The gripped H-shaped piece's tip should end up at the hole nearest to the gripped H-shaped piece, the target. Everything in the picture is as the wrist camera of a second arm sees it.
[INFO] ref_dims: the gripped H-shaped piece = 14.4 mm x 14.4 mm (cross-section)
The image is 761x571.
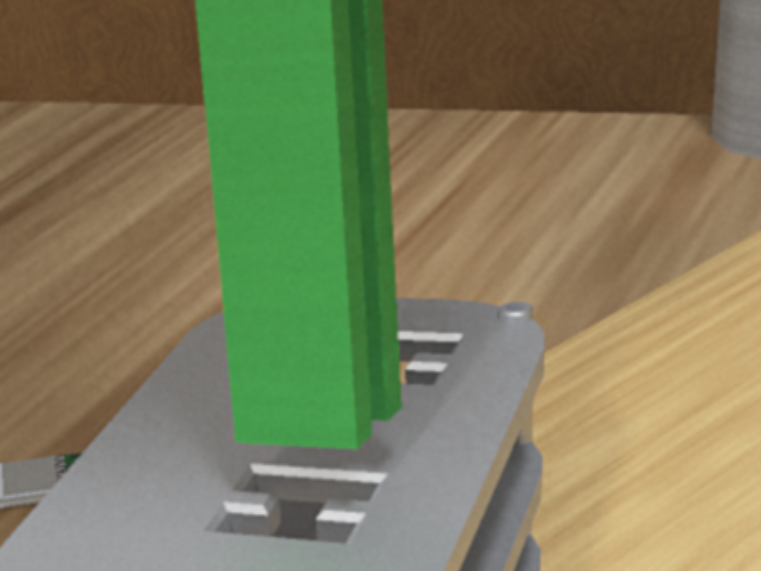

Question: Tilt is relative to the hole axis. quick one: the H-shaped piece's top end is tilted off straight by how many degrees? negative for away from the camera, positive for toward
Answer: -8°

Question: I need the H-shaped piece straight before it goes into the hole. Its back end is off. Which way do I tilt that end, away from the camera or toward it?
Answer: Toward the camera.

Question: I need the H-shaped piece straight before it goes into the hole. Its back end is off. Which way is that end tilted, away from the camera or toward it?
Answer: Away from the camera.

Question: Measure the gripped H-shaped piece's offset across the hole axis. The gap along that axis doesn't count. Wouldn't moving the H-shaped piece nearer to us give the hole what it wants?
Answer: Yes

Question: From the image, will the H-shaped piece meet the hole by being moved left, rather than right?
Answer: Yes

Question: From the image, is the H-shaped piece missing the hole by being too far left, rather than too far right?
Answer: No

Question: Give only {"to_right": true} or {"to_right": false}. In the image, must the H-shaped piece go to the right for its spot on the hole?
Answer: {"to_right": false}
